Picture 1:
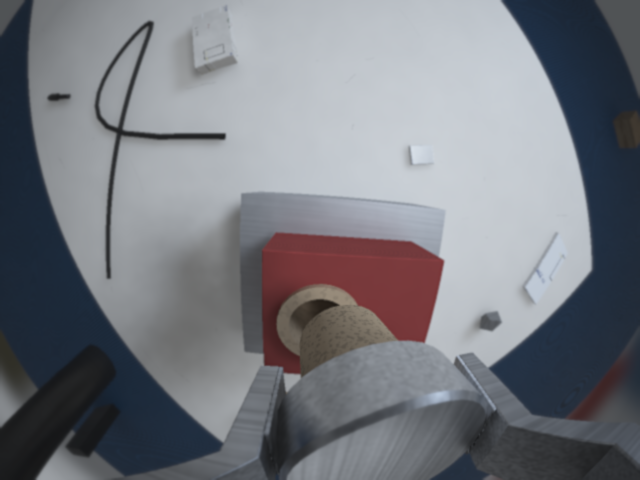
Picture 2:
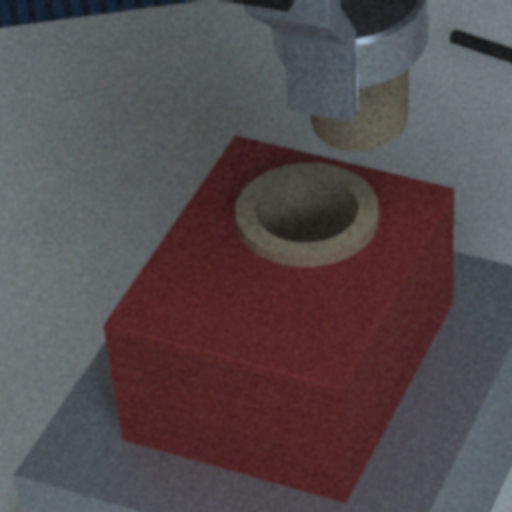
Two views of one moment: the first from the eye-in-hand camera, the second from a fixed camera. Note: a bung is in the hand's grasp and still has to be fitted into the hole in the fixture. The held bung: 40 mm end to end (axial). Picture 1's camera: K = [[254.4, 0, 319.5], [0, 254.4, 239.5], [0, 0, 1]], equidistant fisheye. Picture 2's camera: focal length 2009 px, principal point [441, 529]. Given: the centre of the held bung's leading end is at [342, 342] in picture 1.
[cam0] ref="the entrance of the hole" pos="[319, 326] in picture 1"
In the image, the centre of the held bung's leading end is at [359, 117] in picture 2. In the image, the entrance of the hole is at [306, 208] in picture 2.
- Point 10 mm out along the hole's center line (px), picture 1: [320, 339]
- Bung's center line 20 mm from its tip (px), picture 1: [362, 392]
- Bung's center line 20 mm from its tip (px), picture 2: [353, 54]
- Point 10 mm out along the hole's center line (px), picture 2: [305, 178]
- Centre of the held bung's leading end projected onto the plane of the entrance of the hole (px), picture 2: [363, 233]
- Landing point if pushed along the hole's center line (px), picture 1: [332, 290]

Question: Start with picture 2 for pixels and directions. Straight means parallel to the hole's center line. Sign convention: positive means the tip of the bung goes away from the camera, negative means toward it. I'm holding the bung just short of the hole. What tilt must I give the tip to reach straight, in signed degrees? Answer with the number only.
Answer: -6

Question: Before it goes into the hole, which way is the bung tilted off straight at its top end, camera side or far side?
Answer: Camera side

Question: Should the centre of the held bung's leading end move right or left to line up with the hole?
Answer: Left

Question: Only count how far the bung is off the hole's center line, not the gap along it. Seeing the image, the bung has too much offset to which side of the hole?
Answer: The right

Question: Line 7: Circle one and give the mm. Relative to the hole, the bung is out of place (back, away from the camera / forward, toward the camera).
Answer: Forward, toward the camera, 10.7 mm

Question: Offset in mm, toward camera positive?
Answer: 10.7 mm

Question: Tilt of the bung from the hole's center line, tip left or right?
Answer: Right

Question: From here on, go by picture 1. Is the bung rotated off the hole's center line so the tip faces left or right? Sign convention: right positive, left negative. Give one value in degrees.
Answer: -6
